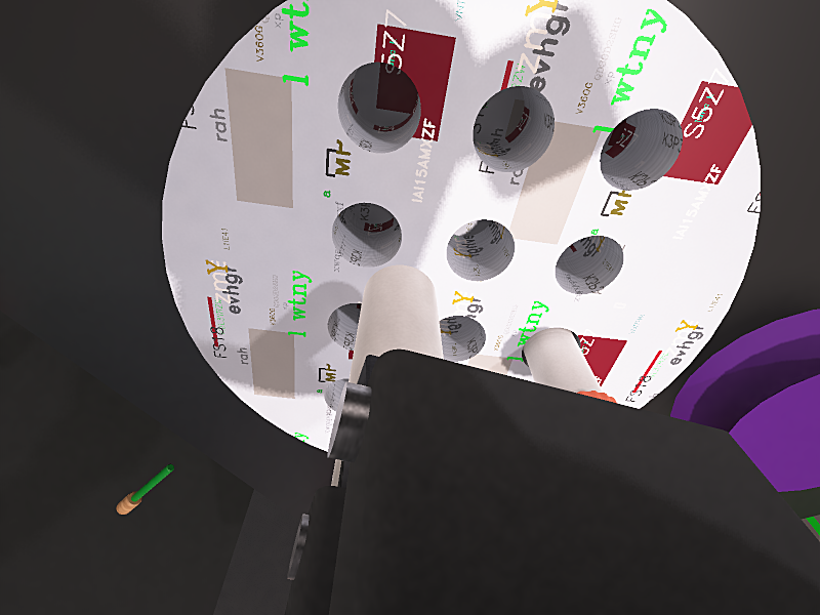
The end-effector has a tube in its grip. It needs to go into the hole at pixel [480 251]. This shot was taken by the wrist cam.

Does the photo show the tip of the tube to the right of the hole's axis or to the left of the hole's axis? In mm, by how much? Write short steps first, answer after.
Tip at (399, 295), hole at (480, 251)
Gap along the axis ≈ 26.4 mm
Pushed straight in, it lands at (401, 249)
Its miss has a component of 78.2 px left
Scale that way ≈ 3.25 px/mm
Offset = 78.2 / 3.25 = 24.1 mm
Answer: 24.1 mm left

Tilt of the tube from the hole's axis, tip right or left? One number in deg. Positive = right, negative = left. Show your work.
Tip at (399, 295)
10 mm back along its center line: (399, 317)
If it were straight, that would be at (399, 318)
The difference has a component of 0.3 px right
At about 4.19 px/mm, that's 0.3 / 4.19 = 0.1 mm
Its back end leans asin(0.1 / 10) = 1° that way, so its tip points left
Answer: -1

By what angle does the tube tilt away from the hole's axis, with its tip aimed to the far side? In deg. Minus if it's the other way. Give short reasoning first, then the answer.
If it were straight, the tube would be seen about 33° from end-on
It's seen about 31° from end-on
Its back end leans 33 - 31 = 2° to the near side, so its tip points to the far side
Answer: +2

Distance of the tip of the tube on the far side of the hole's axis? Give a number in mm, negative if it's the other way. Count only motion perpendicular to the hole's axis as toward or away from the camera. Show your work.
Tip at (399, 295), hole at (480, 251)
Gap along the axis ≈ 26.4 mm
Pushed straight in, it lands at (401, 249)
Its miss has a component of 15.0 px to the near side
Scale that way ≈ 2.9 px/mm
Offset = 15.0 / 2.9 = 5.2 mm
Answer: -5.2

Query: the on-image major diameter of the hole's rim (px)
70

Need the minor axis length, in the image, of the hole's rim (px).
60

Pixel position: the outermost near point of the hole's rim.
(477, 220)

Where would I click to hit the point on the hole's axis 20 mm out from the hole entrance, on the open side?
(491, 285)

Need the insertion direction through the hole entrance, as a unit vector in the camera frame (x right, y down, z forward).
[0.00, -0.57, 0.82]

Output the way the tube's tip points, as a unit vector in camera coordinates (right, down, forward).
[0.00, -0.54, 0.84]
